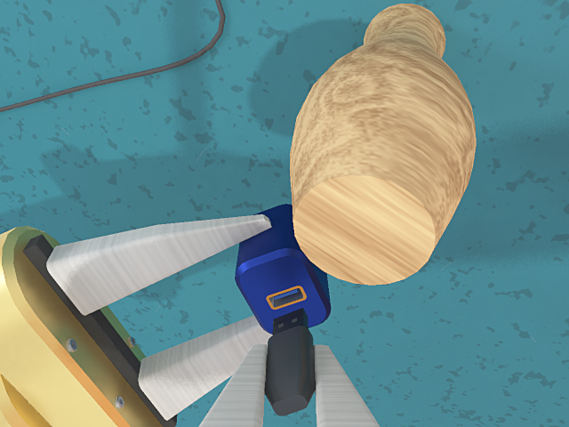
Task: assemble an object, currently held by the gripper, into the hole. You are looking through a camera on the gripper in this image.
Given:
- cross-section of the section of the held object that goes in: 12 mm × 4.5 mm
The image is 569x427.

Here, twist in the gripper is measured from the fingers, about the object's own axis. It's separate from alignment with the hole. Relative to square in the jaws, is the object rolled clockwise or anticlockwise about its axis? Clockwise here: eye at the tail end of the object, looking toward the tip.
Anticlockwise
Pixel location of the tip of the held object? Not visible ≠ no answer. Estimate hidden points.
[290, 317]
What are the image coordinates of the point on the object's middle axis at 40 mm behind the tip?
[290, 402]
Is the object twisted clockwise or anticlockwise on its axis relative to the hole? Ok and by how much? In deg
Anticlockwise, 3.4 deg
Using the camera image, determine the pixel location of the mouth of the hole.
[286, 297]
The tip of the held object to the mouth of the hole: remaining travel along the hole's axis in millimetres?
12 mm
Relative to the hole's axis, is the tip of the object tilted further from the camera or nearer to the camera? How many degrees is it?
Further, 2.8 deg
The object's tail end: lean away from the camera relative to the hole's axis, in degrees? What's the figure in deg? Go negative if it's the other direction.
-2.8
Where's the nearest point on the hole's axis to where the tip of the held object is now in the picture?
[286, 318]
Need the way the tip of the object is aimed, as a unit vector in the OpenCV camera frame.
[0.01, -0.45, 0.90]
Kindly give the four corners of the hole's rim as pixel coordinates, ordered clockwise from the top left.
[268, 297], [299, 287], [304, 297], [273, 307]
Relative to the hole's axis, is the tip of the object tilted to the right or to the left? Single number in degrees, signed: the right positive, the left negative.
0.7
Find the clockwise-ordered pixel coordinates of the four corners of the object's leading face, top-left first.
[272, 318], [302, 307], [308, 316], [278, 327]
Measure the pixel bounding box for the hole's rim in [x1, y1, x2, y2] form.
[268, 287, 304, 307]
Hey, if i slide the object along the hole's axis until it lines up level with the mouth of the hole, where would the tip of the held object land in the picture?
[290, 296]
